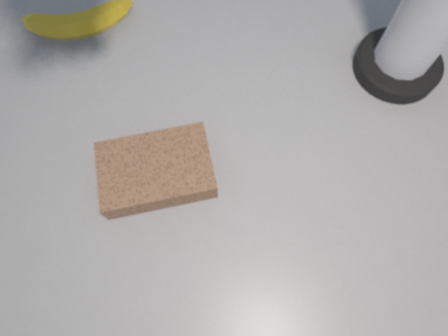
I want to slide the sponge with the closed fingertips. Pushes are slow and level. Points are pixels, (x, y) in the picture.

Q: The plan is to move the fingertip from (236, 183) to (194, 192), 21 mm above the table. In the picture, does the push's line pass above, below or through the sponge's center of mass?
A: Below it

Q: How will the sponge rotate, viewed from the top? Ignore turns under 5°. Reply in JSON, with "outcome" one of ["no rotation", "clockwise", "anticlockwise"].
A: {"outcome": "clockwise"}
